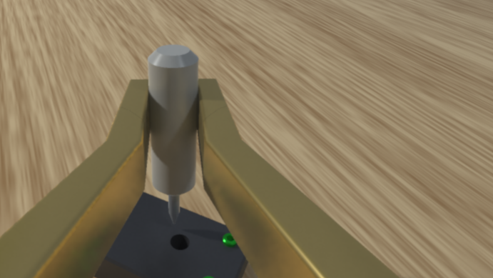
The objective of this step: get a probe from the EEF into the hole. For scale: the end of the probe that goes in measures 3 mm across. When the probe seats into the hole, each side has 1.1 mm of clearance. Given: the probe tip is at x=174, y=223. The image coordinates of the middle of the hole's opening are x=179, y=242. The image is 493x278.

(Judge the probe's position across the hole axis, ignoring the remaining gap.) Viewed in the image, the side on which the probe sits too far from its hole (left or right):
Left
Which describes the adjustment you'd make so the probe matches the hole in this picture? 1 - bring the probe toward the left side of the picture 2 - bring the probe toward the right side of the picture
2
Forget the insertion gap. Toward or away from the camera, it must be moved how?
Toward the camera
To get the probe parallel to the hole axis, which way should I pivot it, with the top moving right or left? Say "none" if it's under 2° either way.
Right
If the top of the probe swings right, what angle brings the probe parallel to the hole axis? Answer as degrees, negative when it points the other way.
4
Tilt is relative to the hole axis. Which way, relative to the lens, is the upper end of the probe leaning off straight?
Away from the lens
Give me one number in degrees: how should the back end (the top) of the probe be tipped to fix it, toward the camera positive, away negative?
+4°
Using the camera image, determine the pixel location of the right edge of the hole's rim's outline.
x=189, y=243
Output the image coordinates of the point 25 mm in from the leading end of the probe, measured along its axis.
x=173, y=147
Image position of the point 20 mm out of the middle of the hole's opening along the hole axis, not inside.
x=185, y=186
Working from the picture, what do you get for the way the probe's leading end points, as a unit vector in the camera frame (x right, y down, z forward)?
[0.01, 0.90, 0.44]
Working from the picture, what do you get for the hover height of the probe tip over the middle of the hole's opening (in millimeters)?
1.6
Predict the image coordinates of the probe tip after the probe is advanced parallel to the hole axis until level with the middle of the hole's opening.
x=173, y=227
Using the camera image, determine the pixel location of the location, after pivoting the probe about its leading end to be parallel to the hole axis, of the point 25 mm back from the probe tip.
x=179, y=152
